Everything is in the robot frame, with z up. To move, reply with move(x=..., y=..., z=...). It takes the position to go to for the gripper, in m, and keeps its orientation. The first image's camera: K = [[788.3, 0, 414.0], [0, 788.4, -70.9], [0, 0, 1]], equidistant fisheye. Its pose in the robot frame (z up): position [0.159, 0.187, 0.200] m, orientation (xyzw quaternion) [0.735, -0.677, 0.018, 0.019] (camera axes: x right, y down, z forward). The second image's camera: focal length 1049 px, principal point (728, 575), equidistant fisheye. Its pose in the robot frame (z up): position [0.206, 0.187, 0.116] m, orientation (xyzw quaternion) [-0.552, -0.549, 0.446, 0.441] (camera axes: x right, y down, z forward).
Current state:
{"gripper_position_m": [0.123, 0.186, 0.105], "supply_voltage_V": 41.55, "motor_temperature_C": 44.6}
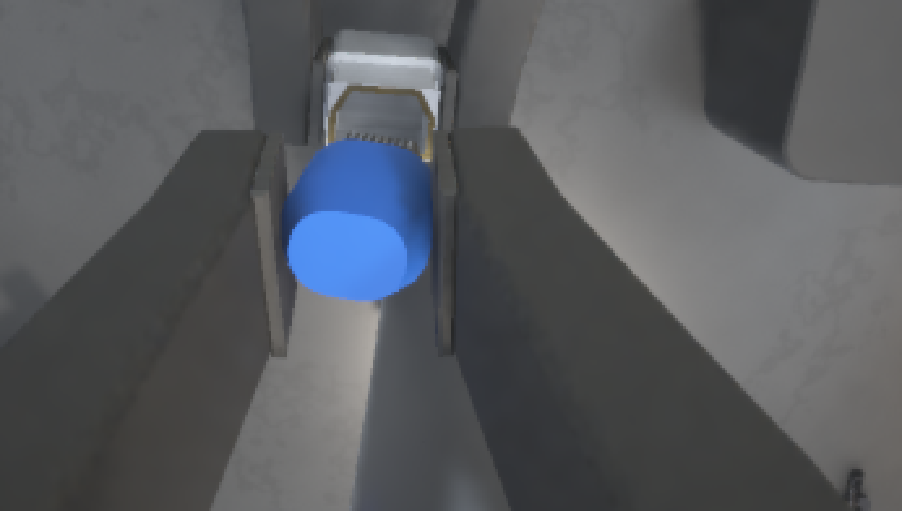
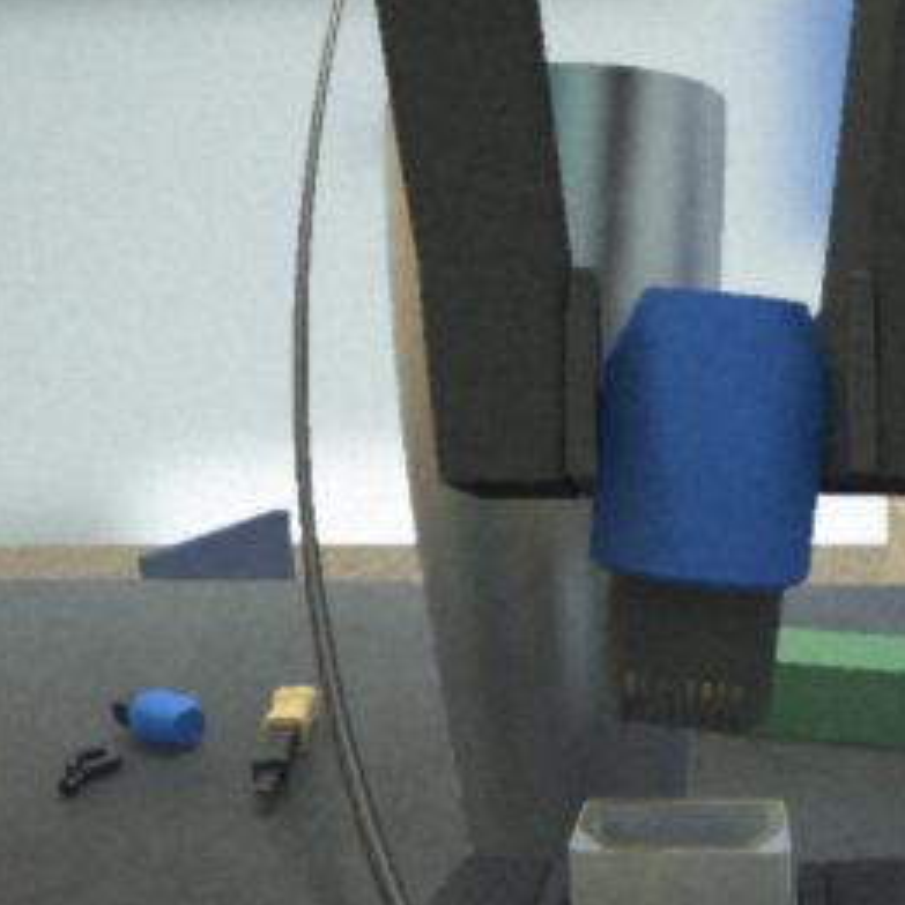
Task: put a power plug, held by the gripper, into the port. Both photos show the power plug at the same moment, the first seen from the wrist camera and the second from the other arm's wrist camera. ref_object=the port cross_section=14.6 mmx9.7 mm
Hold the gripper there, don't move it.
move(x=0.123, y=0.186, z=0.105)
